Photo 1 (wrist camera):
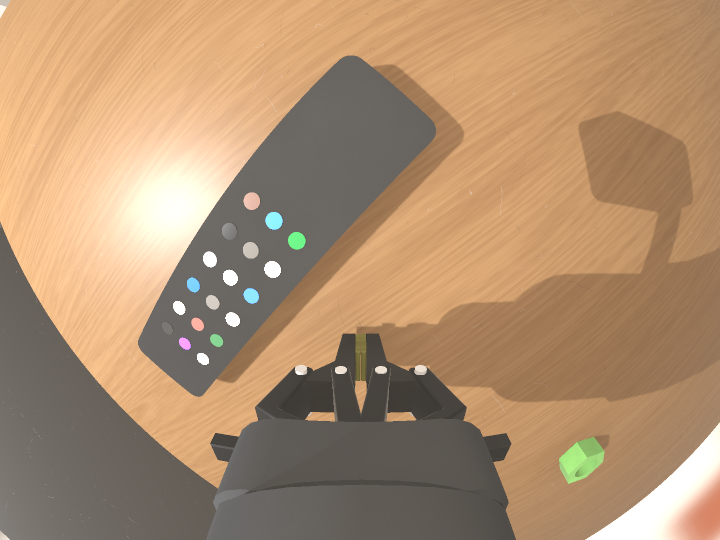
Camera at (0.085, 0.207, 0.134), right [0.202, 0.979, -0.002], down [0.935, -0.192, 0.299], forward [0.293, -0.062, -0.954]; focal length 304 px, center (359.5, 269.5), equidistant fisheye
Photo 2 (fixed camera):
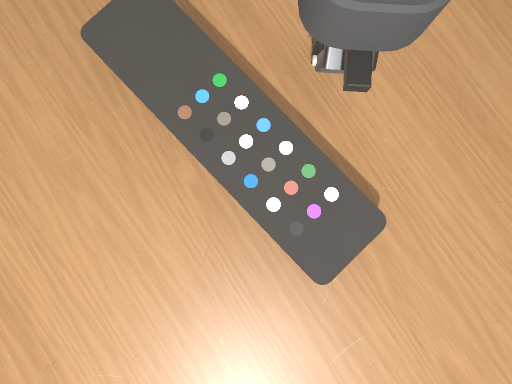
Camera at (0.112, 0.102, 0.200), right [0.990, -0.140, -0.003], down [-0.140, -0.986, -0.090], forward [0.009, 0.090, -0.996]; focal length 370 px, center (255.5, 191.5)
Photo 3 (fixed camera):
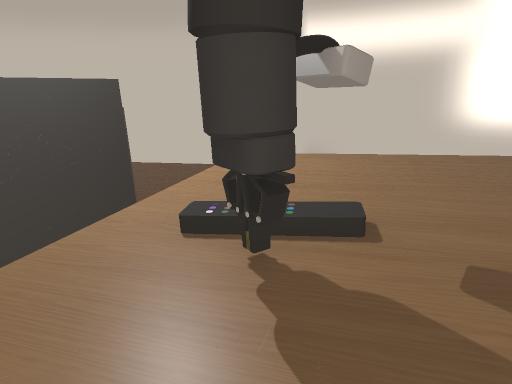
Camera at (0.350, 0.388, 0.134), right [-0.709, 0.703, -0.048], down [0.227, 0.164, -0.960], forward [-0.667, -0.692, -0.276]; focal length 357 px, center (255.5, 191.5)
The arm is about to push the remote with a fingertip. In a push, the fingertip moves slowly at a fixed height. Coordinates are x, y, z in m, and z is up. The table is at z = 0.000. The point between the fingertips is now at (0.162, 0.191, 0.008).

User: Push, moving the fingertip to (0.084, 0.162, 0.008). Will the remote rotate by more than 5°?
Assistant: Yes.

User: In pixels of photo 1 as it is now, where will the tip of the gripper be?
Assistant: (257, 201)

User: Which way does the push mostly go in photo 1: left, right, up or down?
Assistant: up

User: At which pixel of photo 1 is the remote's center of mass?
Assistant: (252, 251)
